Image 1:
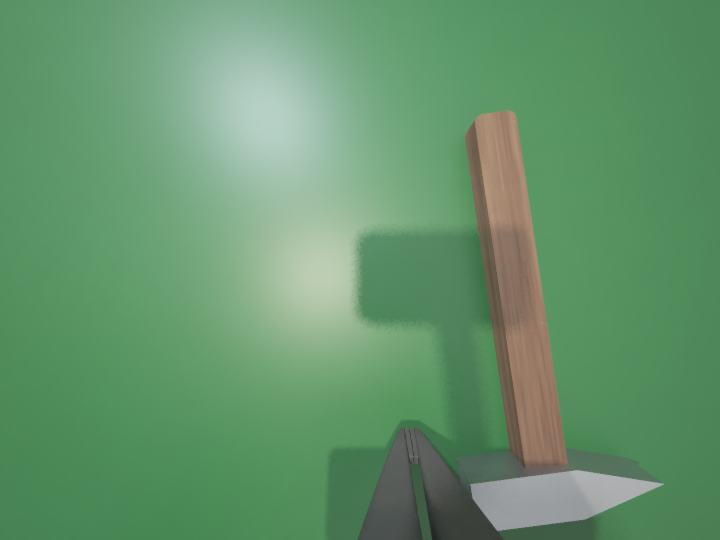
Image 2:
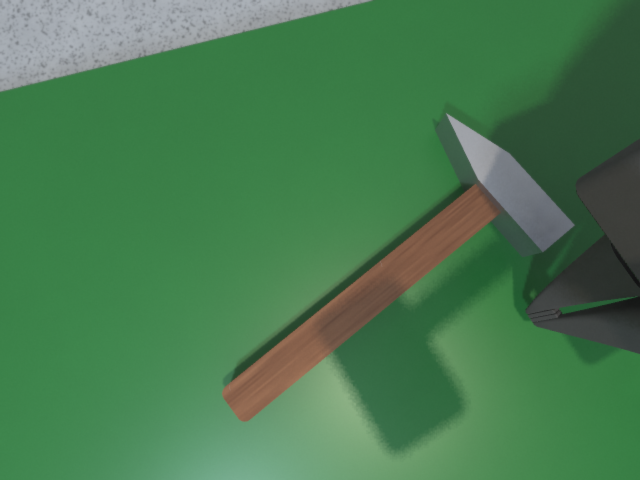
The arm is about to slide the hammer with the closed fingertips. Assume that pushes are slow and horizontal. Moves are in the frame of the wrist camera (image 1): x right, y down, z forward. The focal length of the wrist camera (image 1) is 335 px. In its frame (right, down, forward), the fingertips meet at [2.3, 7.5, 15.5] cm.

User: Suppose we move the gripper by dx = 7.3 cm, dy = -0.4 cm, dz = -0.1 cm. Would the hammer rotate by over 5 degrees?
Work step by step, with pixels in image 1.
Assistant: The push goes from [408, 430] to [566, 422].
In image 1, it goes mostly right.
The center of mass is at [534, 460].
The push's line passes above the center of mass.
Pushing right, above the center of mass, turns it clockwise.
Answer: Yes.

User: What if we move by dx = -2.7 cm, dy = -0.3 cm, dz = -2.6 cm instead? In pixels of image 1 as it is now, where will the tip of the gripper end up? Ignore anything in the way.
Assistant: [347, 455]

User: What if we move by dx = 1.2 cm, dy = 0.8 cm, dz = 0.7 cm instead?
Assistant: [431, 439]
